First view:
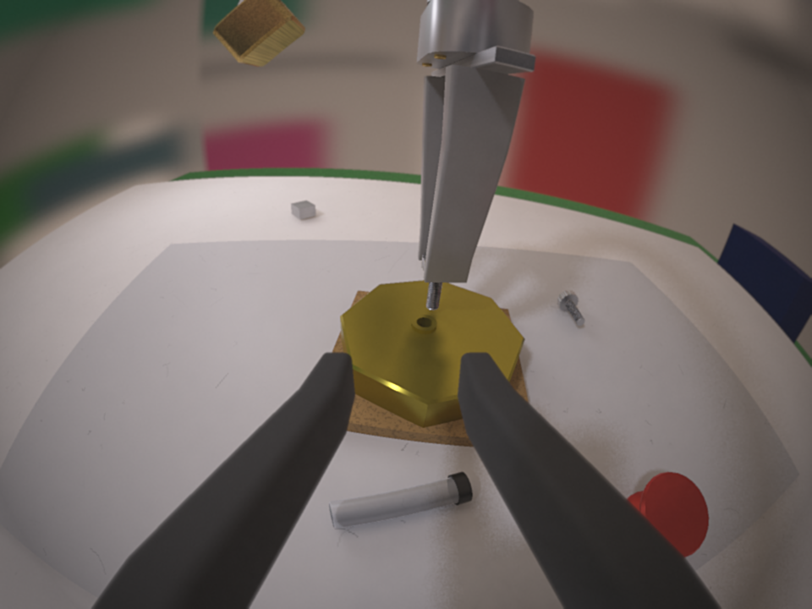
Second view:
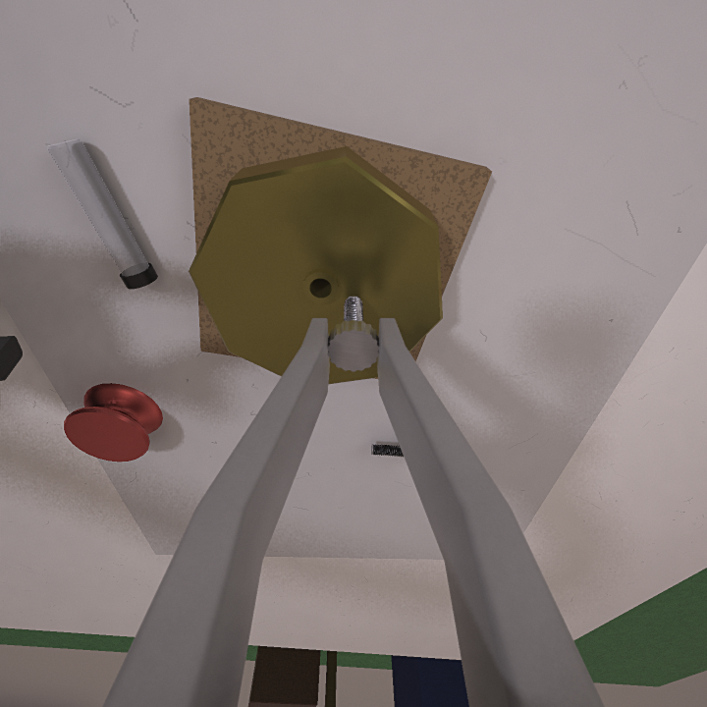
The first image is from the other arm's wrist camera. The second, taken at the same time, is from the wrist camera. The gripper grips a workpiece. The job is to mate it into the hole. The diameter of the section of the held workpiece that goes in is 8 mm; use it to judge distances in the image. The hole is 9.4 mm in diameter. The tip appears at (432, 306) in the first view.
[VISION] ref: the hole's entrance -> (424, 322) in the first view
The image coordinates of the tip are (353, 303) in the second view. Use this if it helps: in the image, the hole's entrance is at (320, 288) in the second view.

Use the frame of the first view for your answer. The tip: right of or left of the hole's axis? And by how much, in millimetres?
Right, 3.4 mm
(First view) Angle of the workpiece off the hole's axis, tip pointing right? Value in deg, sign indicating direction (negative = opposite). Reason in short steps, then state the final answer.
Tip at (432, 306)
10 mm back along its center line: (434, 293)
If it were straight, that would be at (434, 293)
The difference has a component of 0.0 px right
At about 1.67 px/mm, that's 0.0 / 1.67 = 0.0 mm
Its rear end leans asin(0.0 / 10) = 0° that way
So: 0
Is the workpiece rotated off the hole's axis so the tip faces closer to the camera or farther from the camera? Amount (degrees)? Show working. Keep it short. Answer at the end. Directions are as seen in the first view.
If it were straight, the workpiece would be seen about 55° from end-on
It's seen about 55° from end-on
Its rear end leans 55 - 55 = 0°
So: 0 degrees
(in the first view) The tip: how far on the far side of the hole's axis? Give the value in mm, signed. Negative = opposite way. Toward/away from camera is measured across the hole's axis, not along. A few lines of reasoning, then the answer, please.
The first view: tip at (432, 306), hole at (424, 322)
The second view: tip at (353, 303), hole at (320, 288)
Let g be the gap along the axis, d the offset away from the first view's camera, and s the offset to the right in the first view
s ≈ 3.4 mm
In the first view it looks 10.1 mm out along the axis: 0.79 g + 0.62 d - 0.01 s = 10.1
In the second view it looks 14.9 mm across the axis (right is positive): 1.0 d - 0.06 s = 14.9
Solving: g = 1.0 mm, d = 15.1 mm
So: 15.1
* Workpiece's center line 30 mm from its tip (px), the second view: (353, 345)
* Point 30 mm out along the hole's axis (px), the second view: (315, 328)
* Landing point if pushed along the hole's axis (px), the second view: (353, 302)
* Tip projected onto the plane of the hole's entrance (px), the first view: (432, 308)
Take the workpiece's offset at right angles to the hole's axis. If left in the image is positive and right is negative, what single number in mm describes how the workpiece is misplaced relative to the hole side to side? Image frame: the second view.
-14.5 mm
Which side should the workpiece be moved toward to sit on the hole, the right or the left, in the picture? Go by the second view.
left
